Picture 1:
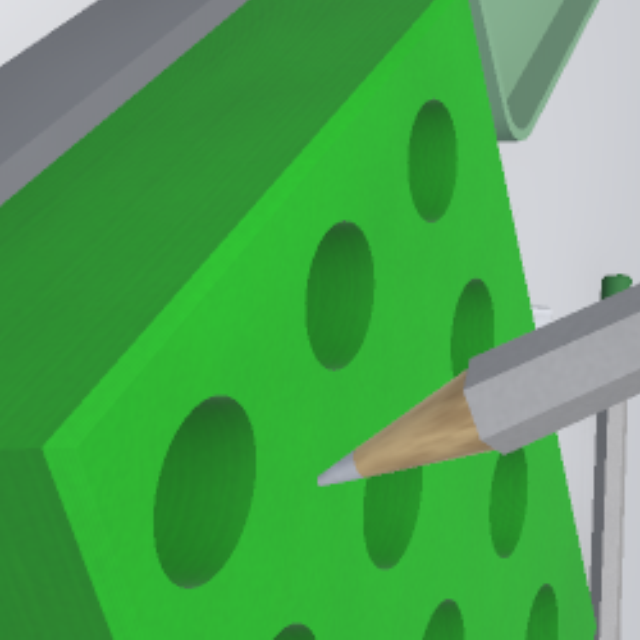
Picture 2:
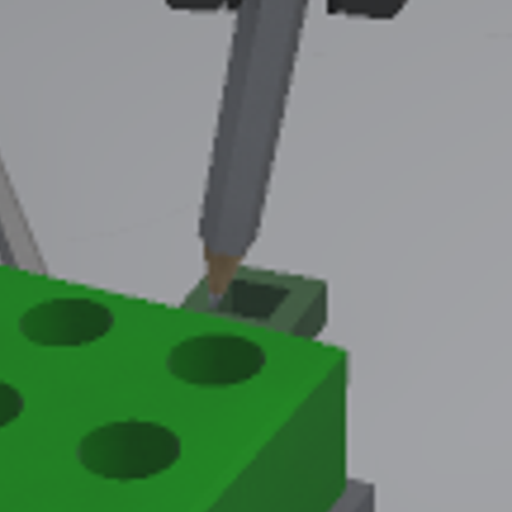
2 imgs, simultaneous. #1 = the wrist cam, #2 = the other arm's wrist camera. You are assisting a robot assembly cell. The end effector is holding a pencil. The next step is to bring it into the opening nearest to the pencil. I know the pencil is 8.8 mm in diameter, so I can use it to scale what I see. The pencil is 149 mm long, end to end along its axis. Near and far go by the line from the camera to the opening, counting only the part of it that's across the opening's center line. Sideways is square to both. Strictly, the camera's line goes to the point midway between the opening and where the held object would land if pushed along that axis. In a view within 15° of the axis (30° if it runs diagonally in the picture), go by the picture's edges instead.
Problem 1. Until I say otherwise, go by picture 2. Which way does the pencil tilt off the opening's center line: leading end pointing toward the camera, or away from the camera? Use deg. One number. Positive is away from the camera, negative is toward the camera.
18.7
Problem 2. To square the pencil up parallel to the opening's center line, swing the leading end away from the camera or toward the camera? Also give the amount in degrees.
18.7 degrees toward
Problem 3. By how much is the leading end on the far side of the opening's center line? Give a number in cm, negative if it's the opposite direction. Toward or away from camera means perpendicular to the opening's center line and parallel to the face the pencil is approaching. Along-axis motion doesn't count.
-0.02
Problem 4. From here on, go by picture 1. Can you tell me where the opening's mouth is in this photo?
(208, 489)
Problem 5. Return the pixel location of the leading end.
(319, 481)
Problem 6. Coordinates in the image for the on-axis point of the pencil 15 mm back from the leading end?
(481, 409)
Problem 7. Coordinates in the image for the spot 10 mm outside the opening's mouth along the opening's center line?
(320, 483)
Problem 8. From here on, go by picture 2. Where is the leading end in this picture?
(213, 305)
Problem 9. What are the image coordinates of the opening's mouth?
(215, 359)
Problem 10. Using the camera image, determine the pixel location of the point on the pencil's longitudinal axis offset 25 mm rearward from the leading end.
(236, 189)
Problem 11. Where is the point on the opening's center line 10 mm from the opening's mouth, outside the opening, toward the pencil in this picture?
(214, 303)
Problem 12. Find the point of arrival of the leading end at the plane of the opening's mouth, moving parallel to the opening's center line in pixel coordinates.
(215, 360)
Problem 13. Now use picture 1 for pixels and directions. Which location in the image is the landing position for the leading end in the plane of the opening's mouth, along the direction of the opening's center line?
(209, 486)
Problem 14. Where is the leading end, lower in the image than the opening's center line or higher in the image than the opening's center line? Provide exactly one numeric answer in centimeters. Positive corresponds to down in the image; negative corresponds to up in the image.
-0.02
